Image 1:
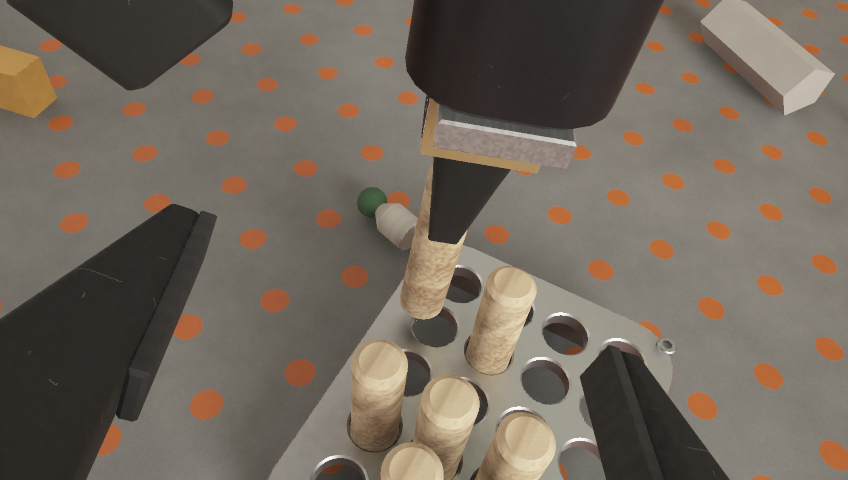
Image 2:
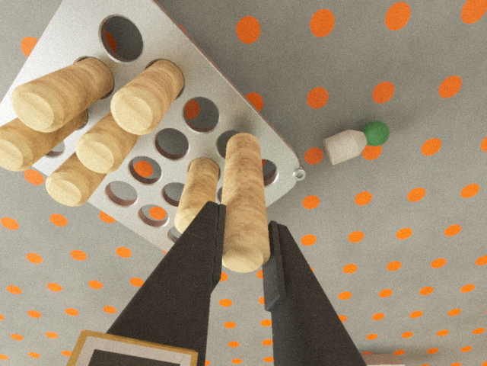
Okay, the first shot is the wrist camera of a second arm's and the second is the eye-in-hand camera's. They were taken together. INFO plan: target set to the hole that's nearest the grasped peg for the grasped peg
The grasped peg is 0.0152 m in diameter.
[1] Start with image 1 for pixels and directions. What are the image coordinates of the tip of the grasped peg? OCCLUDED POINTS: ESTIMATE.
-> (420, 303)
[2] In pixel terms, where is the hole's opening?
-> (434, 325)
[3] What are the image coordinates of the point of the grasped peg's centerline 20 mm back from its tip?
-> (430, 269)
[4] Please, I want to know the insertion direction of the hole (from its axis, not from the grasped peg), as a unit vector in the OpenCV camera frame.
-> [-0.08, 0.64, 0.76]
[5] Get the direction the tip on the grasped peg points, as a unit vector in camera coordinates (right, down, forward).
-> [-0.15, 0.64, 0.75]
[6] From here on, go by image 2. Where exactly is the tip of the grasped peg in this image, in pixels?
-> (243, 146)
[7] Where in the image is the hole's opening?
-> (233, 146)
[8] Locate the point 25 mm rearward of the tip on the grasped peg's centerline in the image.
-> (243, 177)
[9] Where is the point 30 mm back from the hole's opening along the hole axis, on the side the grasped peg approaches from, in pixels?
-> (231, 179)
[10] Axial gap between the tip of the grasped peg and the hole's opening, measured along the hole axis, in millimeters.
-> 8.6 mm
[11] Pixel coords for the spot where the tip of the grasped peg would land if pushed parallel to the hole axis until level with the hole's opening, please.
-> (243, 138)
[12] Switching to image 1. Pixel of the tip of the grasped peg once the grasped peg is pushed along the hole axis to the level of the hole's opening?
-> (418, 317)
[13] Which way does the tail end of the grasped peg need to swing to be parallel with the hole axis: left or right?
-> Left
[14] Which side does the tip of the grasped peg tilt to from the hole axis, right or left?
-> Left
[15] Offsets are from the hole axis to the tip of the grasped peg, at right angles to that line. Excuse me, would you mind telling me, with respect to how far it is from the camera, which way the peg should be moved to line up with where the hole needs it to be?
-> Nearer the camera
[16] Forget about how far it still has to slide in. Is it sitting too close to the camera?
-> No
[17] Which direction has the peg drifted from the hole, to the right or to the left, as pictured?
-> It has drifted to the left.
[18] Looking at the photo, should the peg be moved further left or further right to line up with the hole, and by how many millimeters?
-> Further right, 6.3 mm
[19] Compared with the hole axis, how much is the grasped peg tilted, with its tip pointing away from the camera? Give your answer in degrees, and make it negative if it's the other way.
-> -1
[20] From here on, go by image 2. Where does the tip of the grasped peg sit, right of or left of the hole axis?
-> Right
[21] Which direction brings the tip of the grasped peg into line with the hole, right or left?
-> Left
